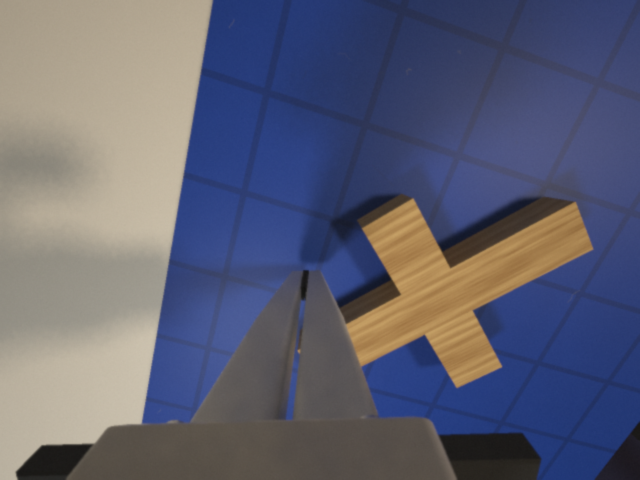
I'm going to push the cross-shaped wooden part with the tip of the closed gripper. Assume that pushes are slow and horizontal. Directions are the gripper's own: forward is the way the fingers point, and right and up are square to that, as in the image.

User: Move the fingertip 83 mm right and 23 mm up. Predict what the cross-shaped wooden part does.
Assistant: It slides, and turns clockwise by about 40° (seen from above).

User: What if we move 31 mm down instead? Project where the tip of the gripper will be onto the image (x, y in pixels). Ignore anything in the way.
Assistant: [309, 326]

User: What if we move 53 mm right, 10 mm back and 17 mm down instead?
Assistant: [406, 310]

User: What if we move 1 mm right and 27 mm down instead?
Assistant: [310, 319]

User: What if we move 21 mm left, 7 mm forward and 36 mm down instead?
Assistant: [275, 326]
